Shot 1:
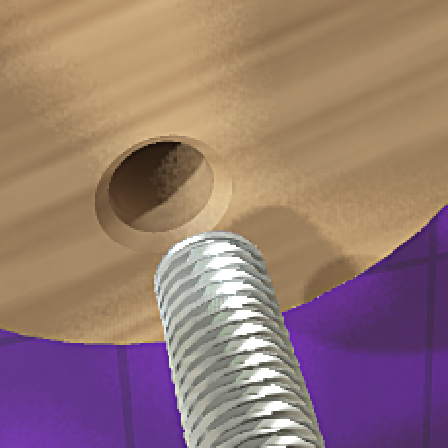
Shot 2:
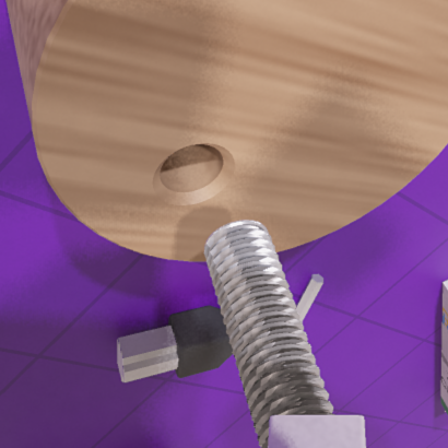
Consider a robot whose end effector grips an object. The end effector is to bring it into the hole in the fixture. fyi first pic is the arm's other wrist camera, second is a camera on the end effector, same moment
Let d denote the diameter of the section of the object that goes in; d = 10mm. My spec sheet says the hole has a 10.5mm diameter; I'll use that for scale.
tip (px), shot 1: (209, 272)
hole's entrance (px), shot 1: (164, 195)
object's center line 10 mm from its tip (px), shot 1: (230, 353)
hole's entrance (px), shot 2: (194, 175)
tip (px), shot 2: (236, 240)
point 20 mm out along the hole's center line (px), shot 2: (234, 271)
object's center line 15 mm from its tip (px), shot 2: (264, 327)
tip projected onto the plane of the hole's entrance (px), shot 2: (206, 171)
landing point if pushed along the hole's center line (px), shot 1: (176, 180)

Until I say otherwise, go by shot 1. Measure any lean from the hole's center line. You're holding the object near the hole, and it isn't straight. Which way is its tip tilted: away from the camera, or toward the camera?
toward

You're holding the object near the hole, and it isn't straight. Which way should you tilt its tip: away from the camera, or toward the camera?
away

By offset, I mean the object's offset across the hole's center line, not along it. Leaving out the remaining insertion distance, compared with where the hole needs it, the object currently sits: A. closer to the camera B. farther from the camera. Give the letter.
A

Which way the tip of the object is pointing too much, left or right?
It points too much to the right.

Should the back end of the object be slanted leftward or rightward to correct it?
It should be slanted rightward.
